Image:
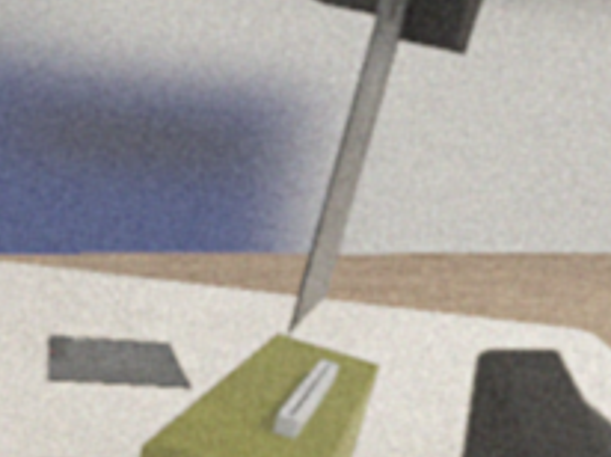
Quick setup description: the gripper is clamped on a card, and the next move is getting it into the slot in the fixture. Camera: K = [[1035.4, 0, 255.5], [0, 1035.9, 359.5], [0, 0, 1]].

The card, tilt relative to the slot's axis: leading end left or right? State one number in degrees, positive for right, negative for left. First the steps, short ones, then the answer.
Leading end at (308, 313)
50 mm back along its center line: (376, 74)
If it were straight, that would be at (376, 74)
The difference has a component of 0.0 px right
At about 5.04 px/mm, that's 0.0 / 5.04 = 0.0 mm
Its back end leans asin(0.0 / 50) = 0° that way
=> 0

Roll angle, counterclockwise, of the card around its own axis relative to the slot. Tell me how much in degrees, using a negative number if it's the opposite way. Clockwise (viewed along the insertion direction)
+1

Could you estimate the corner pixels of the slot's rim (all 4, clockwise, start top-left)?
(325, 364), (331, 365), (294, 415), (287, 413)

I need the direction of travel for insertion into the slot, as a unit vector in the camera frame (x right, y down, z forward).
[-0.26, 0.94, 0.23]

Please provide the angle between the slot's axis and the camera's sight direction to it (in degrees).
76°

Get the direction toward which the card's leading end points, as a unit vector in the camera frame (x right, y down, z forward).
[-0.26, 0.94, 0.23]

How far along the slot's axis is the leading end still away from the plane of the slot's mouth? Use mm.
16.4 mm

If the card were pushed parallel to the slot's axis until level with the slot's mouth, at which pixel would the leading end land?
(287, 386)

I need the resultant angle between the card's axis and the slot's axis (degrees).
0°
